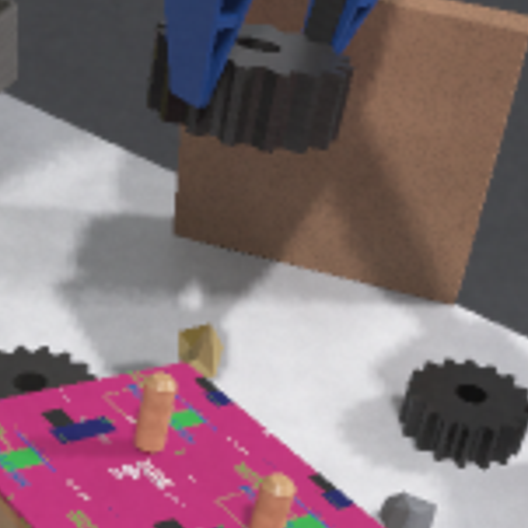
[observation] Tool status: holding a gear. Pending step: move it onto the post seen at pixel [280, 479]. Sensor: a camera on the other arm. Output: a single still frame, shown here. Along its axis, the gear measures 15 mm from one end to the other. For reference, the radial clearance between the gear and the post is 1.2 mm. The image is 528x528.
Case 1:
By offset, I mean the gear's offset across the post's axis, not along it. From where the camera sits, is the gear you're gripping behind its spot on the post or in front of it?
Behind
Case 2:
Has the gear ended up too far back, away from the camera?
Yes
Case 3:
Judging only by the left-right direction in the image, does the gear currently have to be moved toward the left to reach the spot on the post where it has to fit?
No
